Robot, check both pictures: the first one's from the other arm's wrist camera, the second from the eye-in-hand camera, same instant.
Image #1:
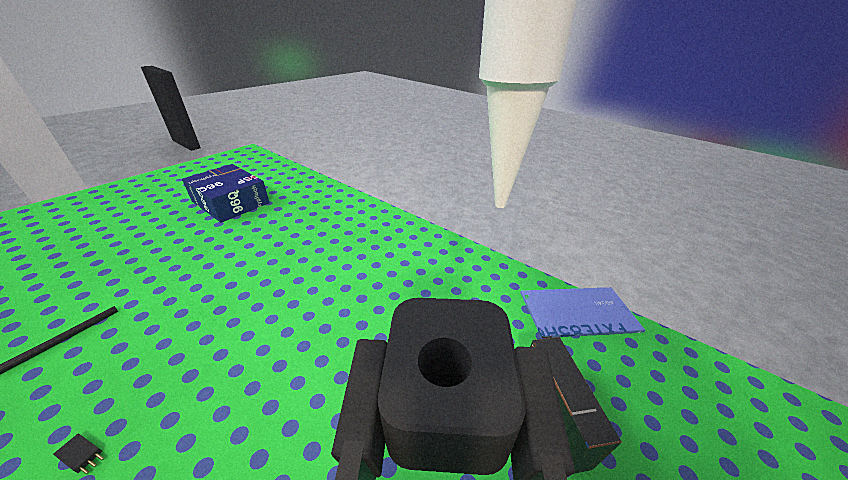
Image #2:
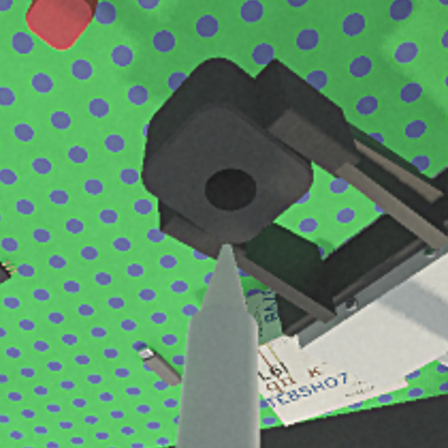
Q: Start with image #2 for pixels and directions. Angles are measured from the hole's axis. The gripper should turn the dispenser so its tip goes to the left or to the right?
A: So the tip goes to the left.

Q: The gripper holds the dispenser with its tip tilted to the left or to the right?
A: The tip is tilted to the right.

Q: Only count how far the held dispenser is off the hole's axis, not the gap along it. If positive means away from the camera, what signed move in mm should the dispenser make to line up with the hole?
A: +16.2 mm

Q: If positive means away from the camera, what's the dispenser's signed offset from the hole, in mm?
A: -16.2 mm

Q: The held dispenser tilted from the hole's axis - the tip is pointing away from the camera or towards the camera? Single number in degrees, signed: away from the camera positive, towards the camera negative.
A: 2
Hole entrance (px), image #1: (444, 360)
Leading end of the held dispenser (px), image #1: (500, 205)
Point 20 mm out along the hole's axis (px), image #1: (447, 314)
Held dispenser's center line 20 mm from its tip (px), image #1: (513, 112)
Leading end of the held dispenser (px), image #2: (226, 247)
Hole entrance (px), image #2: (230, 190)
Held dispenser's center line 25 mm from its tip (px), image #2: (223, 326)
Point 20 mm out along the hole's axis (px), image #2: (231, 234)
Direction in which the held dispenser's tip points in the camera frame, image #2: [0.10, -0.67, 0.74]
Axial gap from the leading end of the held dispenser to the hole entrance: 43.9 mm
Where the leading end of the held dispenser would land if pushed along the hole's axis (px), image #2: (225, 142)
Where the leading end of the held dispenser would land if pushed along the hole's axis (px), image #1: (480, 327)

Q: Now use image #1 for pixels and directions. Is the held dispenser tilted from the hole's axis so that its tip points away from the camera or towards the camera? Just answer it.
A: Towards

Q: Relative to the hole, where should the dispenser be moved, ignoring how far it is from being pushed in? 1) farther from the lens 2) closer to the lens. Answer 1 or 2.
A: 2
